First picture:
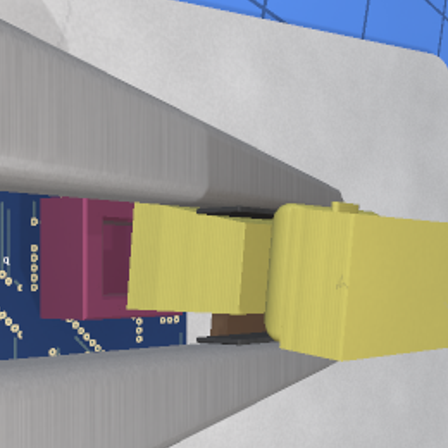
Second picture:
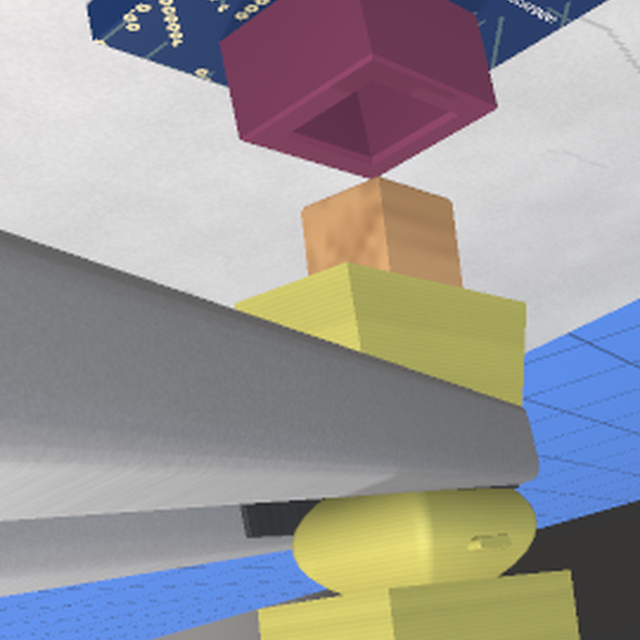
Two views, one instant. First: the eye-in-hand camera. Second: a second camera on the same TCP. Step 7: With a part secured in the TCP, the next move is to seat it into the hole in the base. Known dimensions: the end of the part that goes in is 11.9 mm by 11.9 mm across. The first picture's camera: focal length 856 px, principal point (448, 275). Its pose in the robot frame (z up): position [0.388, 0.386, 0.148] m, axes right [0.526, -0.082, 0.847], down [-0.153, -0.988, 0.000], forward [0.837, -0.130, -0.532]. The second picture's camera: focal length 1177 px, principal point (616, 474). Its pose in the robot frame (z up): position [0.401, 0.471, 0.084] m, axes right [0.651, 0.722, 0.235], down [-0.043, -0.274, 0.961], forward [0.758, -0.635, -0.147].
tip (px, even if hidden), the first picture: (160, 249)
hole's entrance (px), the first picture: (137, 258)
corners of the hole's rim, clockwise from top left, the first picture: (105, 220), (166, 224), (166, 294), (105, 295)
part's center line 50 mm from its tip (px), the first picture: (394, 283)
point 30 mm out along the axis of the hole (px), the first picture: (256, 256)
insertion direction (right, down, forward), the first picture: [-0.85, 0.00, 0.53]
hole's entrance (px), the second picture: (372, 125)
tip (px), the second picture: (377, 202)
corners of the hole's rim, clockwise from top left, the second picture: (291, 136), (372, 84), (451, 115), (372, 161)
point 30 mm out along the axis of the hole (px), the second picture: (426, 367)
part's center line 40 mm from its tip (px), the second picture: (419, 554)
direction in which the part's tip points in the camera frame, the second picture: [-0.14, -0.99, 0.10]
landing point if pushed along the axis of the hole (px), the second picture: (357, 112)
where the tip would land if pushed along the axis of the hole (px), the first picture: (118, 250)
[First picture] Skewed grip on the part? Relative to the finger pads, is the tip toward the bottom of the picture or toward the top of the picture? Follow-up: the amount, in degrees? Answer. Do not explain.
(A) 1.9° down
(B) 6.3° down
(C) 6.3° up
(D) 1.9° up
C
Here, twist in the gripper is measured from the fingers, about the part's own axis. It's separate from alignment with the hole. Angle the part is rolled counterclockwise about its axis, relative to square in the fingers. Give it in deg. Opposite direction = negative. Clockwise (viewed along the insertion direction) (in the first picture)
0.0
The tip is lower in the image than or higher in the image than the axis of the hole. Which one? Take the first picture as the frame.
higher
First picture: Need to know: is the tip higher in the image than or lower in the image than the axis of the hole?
higher
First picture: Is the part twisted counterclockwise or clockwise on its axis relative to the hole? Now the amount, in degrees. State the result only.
0.0°
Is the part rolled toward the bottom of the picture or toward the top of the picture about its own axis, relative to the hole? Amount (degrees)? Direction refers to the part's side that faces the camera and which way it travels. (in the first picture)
0.0°
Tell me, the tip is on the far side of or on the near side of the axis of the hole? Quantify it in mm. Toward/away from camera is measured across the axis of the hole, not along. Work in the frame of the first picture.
near side, 4 mm
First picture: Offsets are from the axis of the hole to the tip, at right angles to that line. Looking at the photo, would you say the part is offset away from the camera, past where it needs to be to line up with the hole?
No
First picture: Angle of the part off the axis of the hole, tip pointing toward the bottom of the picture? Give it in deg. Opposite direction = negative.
-6.3
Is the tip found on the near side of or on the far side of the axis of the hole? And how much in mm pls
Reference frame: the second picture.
near side, 4 mm
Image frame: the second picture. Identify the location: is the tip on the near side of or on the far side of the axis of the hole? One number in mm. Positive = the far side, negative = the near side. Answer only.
-4
